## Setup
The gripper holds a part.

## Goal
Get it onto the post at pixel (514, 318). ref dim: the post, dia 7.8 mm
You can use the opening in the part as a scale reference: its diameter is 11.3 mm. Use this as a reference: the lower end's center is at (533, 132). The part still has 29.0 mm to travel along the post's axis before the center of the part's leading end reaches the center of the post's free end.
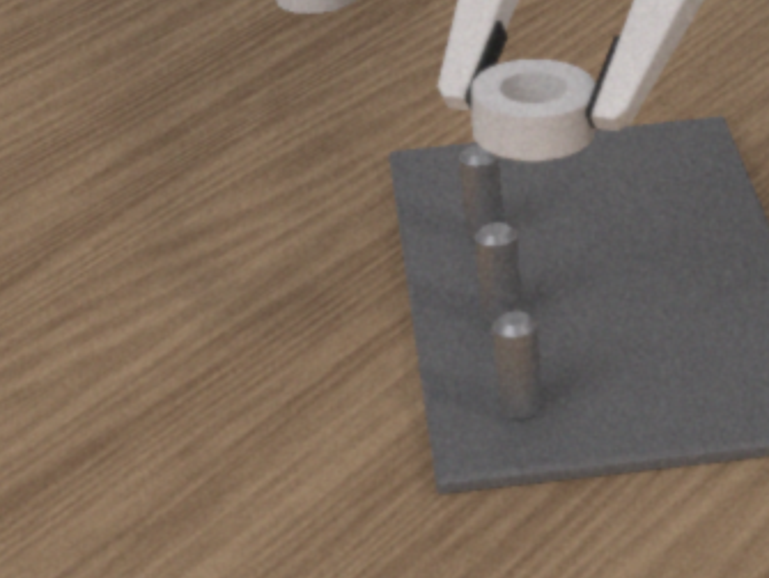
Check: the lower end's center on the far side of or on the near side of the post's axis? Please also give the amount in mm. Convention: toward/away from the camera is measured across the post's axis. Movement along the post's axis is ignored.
Far side, 11 mm
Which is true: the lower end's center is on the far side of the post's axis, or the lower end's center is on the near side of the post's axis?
Far side
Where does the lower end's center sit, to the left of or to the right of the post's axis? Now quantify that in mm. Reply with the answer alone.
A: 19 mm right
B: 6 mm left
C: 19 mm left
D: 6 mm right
D
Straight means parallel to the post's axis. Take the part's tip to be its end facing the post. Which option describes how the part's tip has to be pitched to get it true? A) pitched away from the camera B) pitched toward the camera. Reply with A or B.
B
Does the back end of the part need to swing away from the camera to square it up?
Yes
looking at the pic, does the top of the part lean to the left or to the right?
right
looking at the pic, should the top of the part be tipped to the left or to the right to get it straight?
left
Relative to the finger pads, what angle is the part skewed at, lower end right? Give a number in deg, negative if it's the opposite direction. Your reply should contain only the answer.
-4
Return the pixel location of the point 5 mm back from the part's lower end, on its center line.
(533, 104)
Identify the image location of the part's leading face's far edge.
(531, 103)
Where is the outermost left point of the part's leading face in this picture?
(472, 133)
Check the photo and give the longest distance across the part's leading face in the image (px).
123 px
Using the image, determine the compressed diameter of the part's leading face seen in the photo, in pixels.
59 px
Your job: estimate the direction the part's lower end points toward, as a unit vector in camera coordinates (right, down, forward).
[0.00, 0.77, 0.64]
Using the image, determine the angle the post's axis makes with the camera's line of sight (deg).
61°
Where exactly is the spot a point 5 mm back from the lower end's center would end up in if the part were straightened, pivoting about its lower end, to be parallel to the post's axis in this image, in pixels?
(531, 104)
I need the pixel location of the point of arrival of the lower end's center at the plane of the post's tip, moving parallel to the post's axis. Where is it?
(544, 285)
